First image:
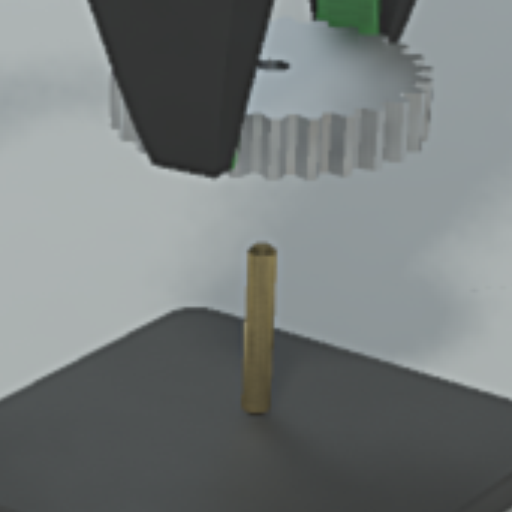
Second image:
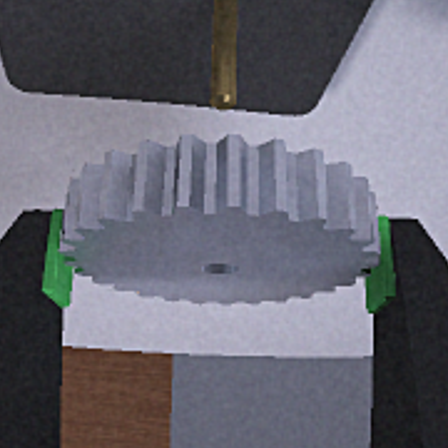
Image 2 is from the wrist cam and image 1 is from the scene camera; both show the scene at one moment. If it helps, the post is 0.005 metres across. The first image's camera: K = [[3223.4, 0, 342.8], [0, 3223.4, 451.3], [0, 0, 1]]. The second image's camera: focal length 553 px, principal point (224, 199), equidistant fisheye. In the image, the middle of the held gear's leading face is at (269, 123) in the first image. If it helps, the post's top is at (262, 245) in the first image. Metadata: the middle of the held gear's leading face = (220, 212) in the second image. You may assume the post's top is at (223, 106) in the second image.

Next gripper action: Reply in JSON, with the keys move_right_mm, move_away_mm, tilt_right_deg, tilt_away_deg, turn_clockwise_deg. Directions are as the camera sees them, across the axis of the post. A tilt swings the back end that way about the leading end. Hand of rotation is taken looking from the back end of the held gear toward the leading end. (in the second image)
{"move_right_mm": 0.0, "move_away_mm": -0.3, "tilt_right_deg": 0, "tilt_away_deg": 0, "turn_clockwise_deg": 0}
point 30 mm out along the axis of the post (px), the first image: (270, 74)
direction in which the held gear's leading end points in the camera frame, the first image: [-0.05, 0.90, 0.43]
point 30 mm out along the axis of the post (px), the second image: (219, 259)
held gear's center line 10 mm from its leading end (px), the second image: (219, 268)
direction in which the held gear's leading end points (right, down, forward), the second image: [0.02, -0.91, 0.41]
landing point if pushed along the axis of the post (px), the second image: (223, 107)
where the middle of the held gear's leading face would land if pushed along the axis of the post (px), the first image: (264, 246)
